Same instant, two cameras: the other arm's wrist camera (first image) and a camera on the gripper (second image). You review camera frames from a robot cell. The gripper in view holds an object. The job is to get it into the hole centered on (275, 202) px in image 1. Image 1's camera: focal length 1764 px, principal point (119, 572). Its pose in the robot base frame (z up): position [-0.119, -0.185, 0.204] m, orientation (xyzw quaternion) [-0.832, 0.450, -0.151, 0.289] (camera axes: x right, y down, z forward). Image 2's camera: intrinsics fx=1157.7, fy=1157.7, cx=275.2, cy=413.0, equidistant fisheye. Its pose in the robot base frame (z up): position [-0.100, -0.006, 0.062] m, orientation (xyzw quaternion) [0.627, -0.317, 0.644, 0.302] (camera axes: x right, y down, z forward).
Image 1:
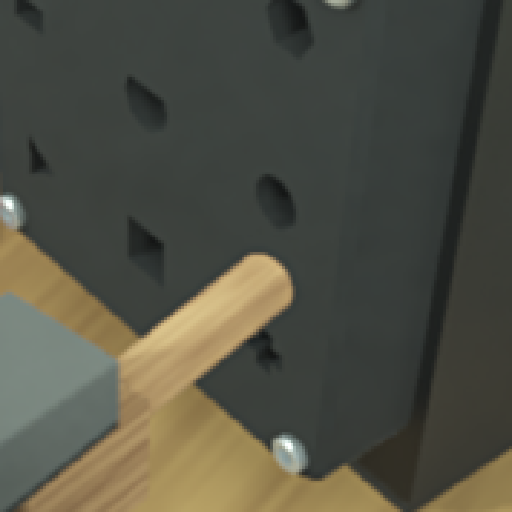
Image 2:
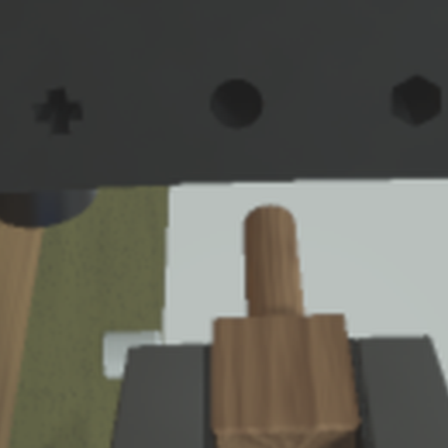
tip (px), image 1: (272, 277)
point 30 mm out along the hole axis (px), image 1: (84, 307)
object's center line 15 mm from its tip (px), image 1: (188, 344)
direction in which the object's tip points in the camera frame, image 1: [0.67, -0.58, 0.46]
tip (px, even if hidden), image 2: (269, 222)
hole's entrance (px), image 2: (236, 104)
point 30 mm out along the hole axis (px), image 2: (235, 182)
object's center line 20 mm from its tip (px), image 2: (275, 312)
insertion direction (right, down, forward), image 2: [-0.03, -0.55, 0.83]
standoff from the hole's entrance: 13 mm
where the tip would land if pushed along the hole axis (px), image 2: (267, 188)
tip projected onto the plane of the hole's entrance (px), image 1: (351, 232)
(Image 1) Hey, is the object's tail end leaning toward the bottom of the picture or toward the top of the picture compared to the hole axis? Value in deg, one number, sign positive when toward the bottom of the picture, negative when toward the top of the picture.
+7
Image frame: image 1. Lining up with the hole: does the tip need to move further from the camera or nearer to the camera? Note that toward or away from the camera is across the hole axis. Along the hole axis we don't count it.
further
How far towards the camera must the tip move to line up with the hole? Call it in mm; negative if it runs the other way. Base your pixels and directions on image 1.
-12
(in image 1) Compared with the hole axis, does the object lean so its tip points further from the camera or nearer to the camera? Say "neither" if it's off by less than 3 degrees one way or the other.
further
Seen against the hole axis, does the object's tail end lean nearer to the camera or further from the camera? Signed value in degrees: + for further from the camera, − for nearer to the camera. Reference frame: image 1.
-7
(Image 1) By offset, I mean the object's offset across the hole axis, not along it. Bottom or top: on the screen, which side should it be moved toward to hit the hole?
top
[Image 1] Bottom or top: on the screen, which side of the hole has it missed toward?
bottom
